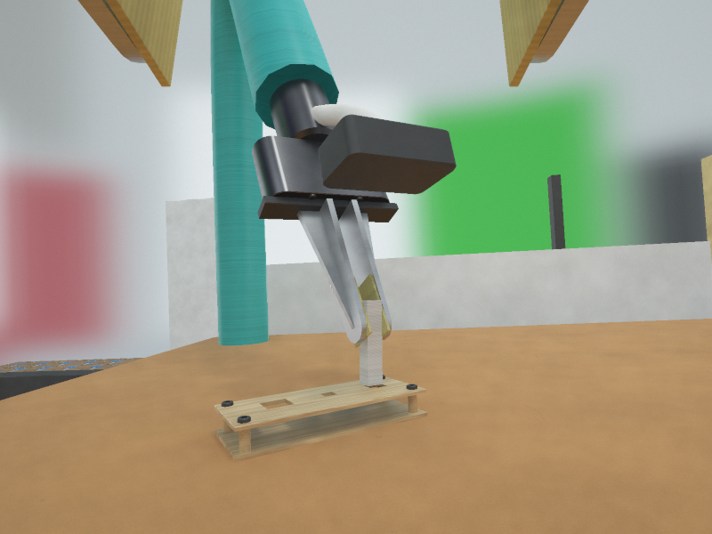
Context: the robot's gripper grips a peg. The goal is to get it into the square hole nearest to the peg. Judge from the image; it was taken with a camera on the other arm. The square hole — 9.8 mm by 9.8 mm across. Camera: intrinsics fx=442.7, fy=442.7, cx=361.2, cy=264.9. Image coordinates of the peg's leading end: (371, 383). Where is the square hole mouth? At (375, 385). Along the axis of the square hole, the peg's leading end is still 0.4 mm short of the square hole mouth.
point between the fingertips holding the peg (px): (372, 339)
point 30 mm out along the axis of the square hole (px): (372, 332)

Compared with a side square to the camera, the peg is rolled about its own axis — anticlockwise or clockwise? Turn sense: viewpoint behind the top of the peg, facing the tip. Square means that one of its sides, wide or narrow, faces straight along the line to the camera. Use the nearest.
anticlockwise
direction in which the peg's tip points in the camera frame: [0.01, 1.00, -0.05]

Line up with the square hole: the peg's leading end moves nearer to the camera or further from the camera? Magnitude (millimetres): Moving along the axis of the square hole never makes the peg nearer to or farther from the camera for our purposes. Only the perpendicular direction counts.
Unclear from this view: somewhere between 12.0 mm nearer and 2.0 mm nearer. I'd look again from closer, or from another side.

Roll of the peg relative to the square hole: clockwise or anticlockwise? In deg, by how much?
Can't tell exactly from this view: somewhere between 16° clockwise and 12° anticlockwise. A closer look or another angle would help.

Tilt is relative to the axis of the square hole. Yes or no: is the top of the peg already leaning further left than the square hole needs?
no

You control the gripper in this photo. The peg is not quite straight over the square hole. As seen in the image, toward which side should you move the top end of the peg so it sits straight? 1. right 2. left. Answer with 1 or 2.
2

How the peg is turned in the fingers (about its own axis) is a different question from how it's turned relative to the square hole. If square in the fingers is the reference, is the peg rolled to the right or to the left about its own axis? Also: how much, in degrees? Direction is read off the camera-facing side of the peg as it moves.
Hard to tell from this view: probably between 17° left and 11° right. A closer look or another angle would help.
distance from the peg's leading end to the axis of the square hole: 4.4 mm
